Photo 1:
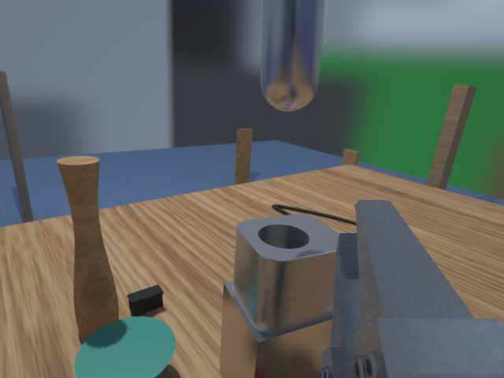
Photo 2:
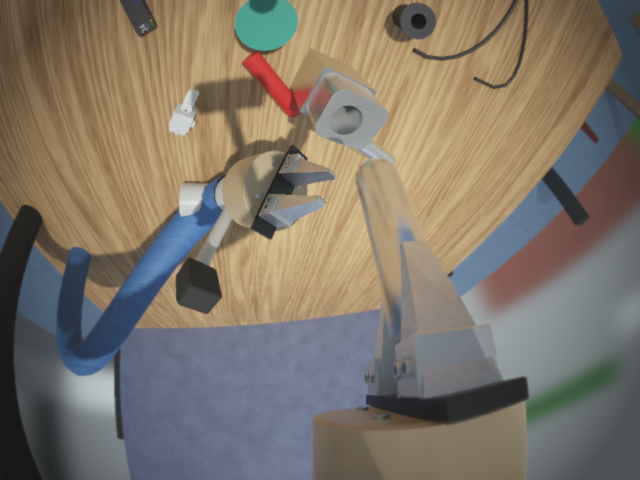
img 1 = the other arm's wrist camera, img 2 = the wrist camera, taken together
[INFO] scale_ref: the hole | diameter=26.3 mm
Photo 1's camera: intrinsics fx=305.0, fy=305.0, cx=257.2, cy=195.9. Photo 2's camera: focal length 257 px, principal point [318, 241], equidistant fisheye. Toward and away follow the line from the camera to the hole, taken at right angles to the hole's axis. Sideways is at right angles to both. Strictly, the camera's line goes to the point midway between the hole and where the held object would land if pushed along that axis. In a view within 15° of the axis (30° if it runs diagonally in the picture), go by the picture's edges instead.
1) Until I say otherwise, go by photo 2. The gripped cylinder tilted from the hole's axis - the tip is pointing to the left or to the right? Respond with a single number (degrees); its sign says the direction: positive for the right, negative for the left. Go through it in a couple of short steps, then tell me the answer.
Tip at [372, 165]
50 mm back along its center line: [396, 238]
If it were straight, that would be at [407, 235]
The difference has a component of 11.6 px to the left
At about 2.15 px/mm, that's 11.6 / 2.15 = 5.4 mm
Its back end leans asin(5.4 / 50) = 6° that way, so its tip points to the right
So: 6

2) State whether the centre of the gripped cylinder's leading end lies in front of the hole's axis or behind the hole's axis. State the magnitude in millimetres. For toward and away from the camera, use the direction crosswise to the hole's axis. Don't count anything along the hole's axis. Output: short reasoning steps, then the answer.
Photo 2: tip at [372, 165], hole at [346, 120]
Photo 1: tip at [287, 110], hole at [283, 235]
Let g be the gap along the axis, d the offset away from photo 2's camera, and s the offset to the right in photo 2
s ≈ 0.7 mm
In photo 2 it looks 29.8 mm out along the axis: 0.56 g + 0.83 d = 29.8
In photo 1 it looks 54.9 mm out along the axis: 0.89 g + 0.45 s = 54.9
Solving: g = 61.3 mm, d = -5.5 mm
So: 5.5 mm in front
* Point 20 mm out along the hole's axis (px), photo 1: [288, 198]
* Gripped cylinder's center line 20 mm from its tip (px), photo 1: [290, 61]
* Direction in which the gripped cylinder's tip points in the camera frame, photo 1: [-0.03, 0.90, 0.44]
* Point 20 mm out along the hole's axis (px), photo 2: [354, 134]
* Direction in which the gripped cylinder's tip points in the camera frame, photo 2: [-0.09, -0.84, 0.54]
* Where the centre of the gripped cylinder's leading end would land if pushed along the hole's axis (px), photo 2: [344, 115]
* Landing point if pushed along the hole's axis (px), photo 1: [273, 233]
